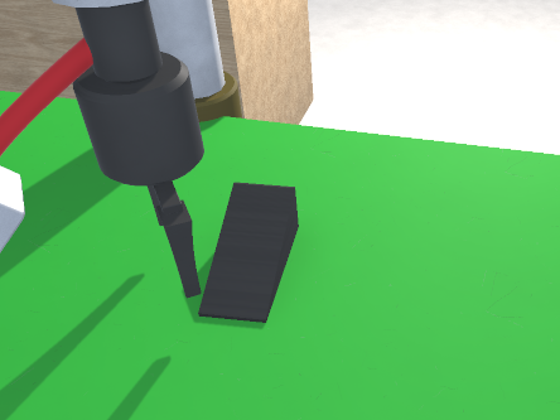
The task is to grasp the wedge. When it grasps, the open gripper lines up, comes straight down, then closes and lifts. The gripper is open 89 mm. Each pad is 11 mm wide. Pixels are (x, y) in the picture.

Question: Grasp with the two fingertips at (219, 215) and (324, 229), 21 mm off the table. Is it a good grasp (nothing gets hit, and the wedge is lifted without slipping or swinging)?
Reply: Yes.
